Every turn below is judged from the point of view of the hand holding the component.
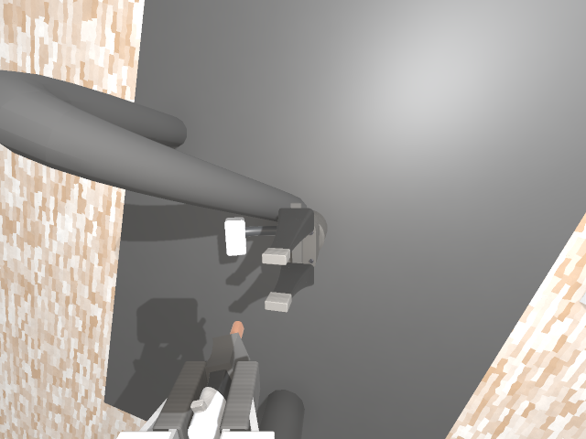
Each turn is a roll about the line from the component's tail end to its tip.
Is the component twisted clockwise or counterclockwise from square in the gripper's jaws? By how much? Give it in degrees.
15° counterclockwise

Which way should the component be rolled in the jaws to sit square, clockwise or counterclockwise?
clockwise
